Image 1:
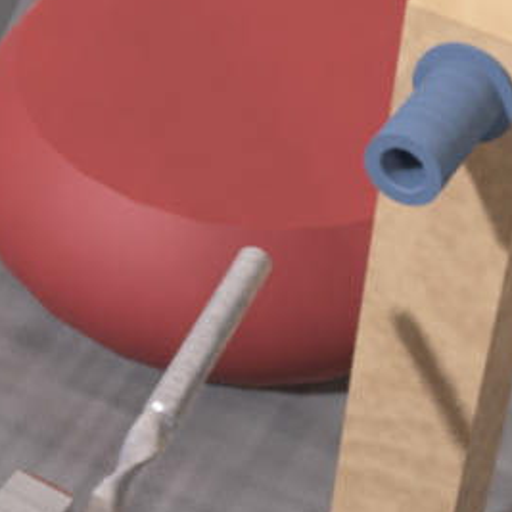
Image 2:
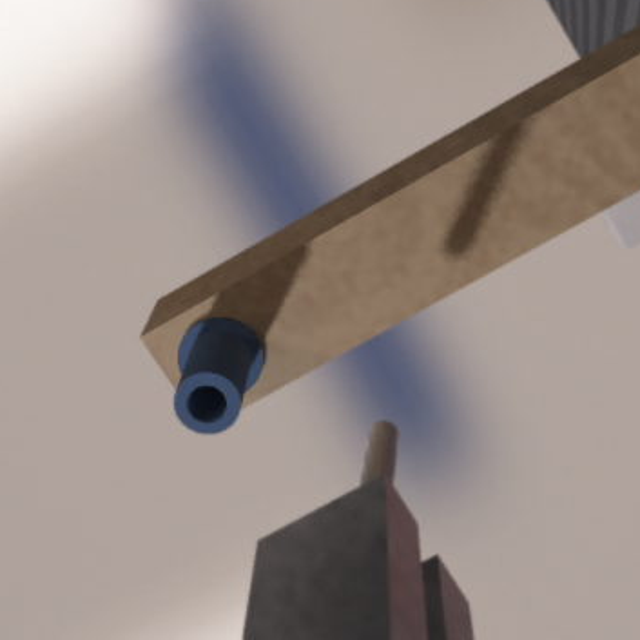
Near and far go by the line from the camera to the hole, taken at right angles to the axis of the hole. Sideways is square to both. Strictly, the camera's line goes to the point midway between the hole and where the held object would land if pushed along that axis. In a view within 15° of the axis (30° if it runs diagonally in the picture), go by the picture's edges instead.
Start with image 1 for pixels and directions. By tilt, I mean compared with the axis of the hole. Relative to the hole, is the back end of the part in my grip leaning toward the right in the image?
Yes

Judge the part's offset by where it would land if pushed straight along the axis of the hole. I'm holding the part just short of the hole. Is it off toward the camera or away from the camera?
It's off away from the camera.

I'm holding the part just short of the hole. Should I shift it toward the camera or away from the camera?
I should shift it toward the camera.

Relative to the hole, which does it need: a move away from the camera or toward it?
toward

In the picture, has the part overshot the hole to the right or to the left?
It has overshot to the left.
